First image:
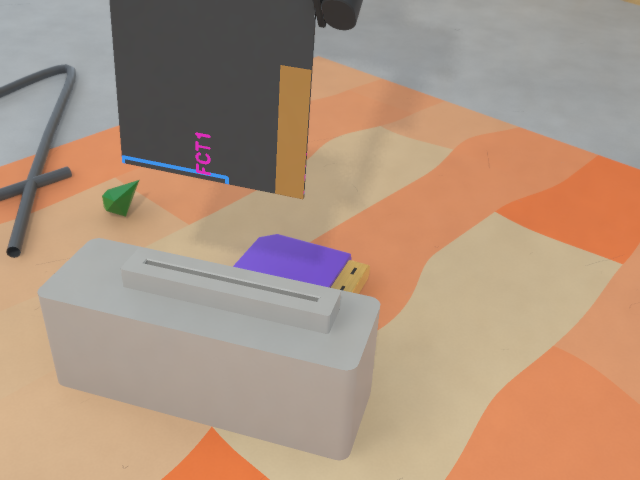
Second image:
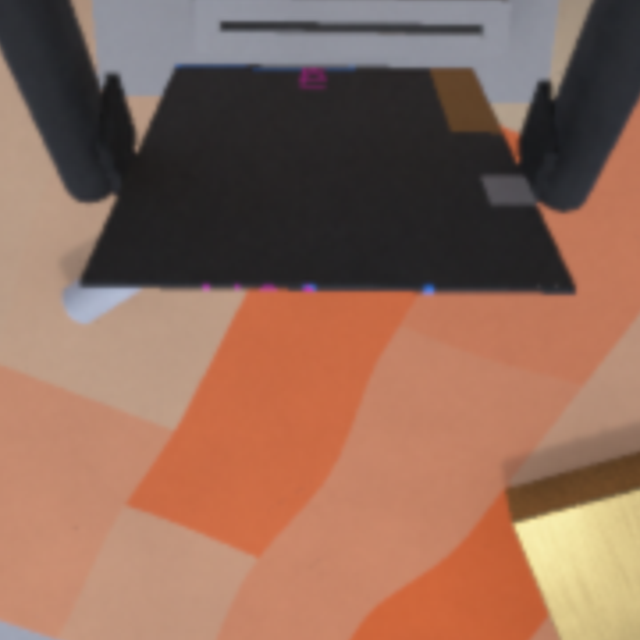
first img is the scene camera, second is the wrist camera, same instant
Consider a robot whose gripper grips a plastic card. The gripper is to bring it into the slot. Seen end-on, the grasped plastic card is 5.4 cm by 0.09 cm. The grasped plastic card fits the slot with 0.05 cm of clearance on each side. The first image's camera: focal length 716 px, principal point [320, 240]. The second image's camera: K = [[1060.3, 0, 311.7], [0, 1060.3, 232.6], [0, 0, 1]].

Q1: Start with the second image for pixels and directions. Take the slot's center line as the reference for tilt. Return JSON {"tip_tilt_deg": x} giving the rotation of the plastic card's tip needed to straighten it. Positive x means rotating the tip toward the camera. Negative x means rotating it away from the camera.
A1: {"tip_tilt_deg": 4}

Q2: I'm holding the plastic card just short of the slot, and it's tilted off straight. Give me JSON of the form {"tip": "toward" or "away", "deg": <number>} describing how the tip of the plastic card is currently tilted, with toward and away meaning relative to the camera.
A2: {"tip": "away", "deg": 4}

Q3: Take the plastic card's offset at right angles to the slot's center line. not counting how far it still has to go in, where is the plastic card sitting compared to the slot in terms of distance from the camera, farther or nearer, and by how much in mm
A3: nearer, 2.5 mm

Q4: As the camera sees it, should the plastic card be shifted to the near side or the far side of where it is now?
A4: the far side

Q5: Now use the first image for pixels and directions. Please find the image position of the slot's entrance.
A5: [229, 279]

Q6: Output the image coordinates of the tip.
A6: [210, 180]

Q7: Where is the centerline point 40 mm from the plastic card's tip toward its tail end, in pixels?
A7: [209, 35]

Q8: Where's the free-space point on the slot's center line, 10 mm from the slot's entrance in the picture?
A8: [228, 251]

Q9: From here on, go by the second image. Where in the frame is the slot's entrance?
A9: [351, 27]

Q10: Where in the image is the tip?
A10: [324, 67]

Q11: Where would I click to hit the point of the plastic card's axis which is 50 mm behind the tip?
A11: [326, 167]

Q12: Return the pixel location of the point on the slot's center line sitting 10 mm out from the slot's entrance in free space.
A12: [352, 43]

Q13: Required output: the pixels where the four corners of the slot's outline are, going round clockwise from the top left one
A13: [221, 21], [482, 25], [481, 34], [222, 30]

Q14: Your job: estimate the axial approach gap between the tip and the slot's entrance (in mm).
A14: 31.3 mm

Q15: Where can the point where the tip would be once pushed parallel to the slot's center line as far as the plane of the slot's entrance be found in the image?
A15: [326, 16]

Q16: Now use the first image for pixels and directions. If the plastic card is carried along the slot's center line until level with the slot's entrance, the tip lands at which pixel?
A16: [215, 271]

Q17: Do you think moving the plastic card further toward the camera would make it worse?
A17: No

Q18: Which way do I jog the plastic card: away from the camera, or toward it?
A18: toward
